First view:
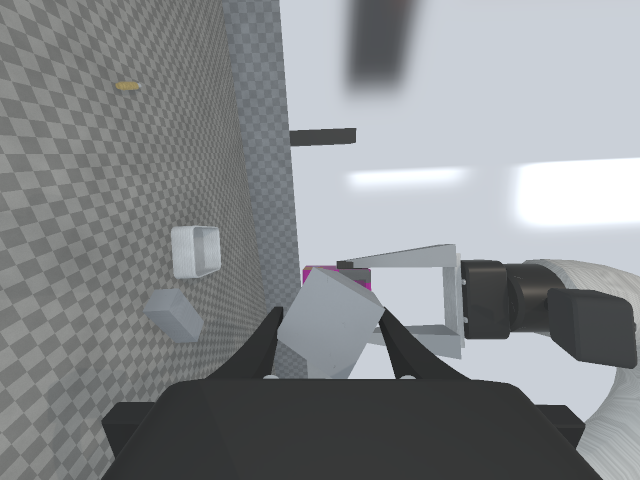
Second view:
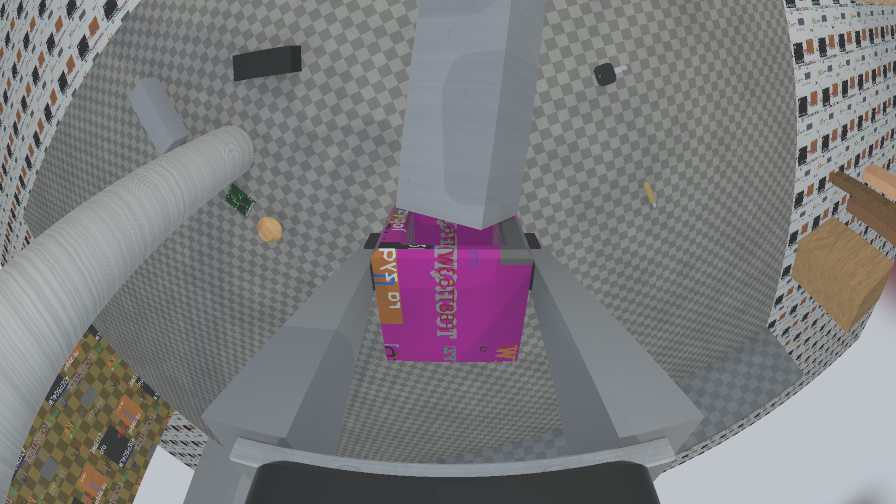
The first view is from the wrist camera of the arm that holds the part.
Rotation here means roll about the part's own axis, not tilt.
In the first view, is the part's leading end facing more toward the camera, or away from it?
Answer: Away
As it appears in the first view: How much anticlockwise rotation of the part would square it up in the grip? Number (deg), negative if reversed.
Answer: 31
